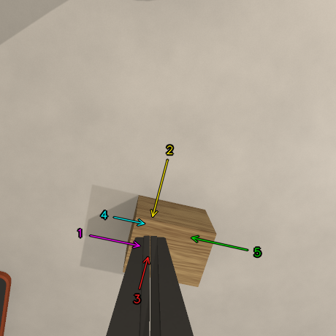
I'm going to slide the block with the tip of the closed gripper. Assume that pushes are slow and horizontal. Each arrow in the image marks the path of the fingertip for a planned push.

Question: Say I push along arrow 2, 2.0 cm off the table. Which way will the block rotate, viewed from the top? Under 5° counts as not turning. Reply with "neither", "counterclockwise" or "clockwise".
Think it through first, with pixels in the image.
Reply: The push goes from (167, 159) to (152, 216).
In the image, it goes mostly down.
The center of mass is at (166, 238).
The push's line passes left of the center of mass.
Pushing down, left of the center of mass, turns it counterclockwise.
Answer: counterclockwise
